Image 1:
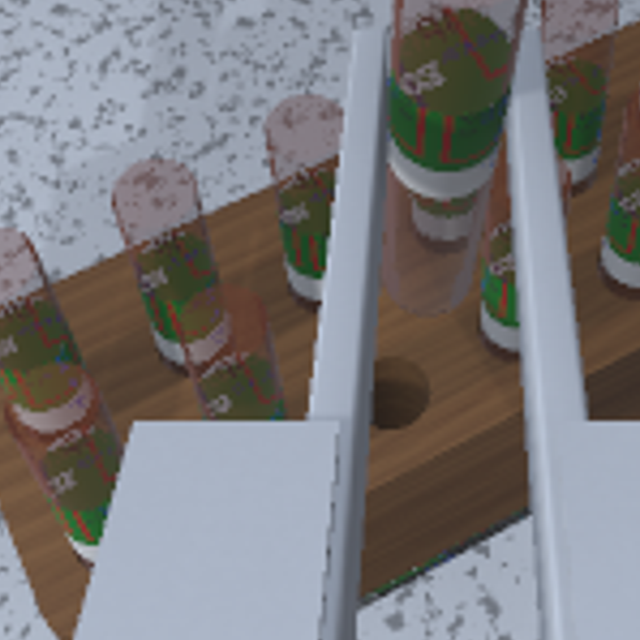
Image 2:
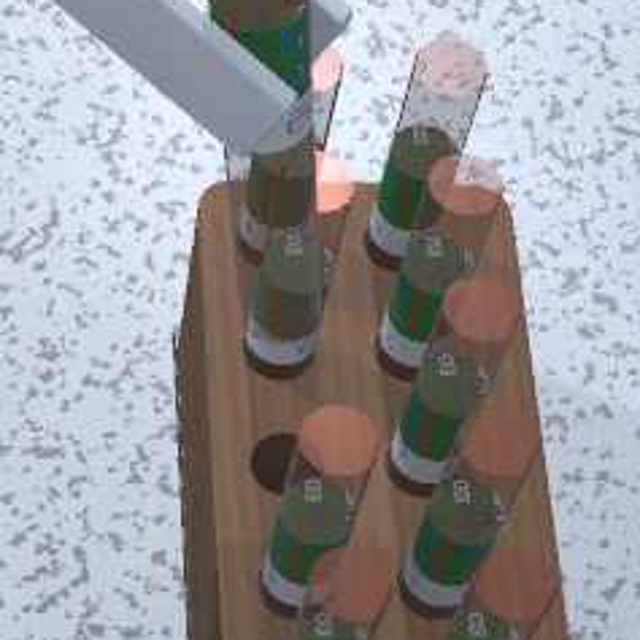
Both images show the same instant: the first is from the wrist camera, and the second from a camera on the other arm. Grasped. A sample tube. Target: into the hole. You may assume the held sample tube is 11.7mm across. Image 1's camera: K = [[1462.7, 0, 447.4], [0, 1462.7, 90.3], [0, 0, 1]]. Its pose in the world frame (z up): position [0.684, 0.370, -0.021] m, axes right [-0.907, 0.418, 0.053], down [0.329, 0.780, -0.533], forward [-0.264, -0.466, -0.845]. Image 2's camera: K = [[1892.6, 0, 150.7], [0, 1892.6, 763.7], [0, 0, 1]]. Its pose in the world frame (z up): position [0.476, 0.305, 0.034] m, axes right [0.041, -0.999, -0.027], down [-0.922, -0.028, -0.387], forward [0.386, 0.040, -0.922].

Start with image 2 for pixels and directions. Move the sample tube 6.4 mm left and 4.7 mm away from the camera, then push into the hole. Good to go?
No. That move goes the wrong way. Swing the sample tube's tail end 11° right, pivoting on its tip. Shift the sample tube 6.4 mm right and 4.7 mm away from the camera. Then push it straight in.
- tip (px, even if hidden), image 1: [427, 275]
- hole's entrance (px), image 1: [390, 392]
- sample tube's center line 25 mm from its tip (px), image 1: [436, 200]
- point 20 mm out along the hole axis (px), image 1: [386, 332]
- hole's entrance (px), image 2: [286, 464]
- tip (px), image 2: [281, 314]
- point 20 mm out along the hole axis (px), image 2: [304, 397]
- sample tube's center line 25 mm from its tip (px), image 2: [272, 196]
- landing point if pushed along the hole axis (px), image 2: [244, 478]
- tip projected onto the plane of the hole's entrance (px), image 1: [429, 422]
